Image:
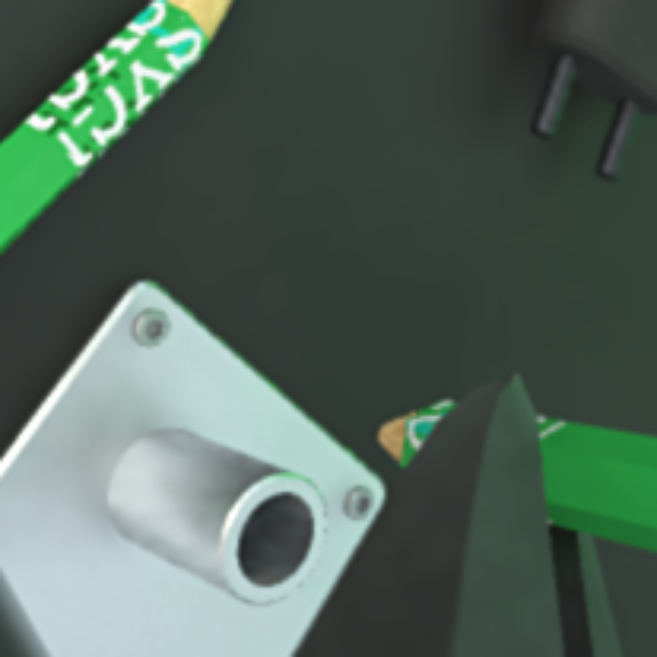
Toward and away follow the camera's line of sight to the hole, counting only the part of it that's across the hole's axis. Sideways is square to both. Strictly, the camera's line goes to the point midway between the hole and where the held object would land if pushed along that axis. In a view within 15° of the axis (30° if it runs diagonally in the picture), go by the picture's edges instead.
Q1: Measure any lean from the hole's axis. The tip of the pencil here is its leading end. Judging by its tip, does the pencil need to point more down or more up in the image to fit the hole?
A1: up
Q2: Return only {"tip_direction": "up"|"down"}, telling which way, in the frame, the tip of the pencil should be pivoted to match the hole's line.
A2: {"tip_direction": "up"}
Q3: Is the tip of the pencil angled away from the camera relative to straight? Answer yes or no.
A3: yes
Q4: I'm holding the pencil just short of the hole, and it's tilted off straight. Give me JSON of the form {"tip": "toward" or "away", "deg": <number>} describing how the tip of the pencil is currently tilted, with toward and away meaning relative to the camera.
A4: {"tip": "away", "deg": 11}
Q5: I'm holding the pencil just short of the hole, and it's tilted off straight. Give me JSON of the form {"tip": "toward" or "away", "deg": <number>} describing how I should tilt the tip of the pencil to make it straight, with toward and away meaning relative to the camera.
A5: {"tip": "toward", "deg": 11}
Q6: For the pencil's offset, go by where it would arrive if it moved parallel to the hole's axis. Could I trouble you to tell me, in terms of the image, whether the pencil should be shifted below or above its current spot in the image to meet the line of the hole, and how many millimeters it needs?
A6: Below, 16.5 mm
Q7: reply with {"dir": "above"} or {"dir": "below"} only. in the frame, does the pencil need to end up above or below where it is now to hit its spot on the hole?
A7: {"dir": "below"}
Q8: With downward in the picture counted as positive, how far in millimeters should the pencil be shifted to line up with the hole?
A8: +16.5 mm
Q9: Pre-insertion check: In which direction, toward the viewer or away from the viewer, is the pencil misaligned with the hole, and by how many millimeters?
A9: Away from the viewer, 2.2 mm
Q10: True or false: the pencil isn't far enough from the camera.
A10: False
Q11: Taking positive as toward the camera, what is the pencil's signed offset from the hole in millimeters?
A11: -2.2 mm
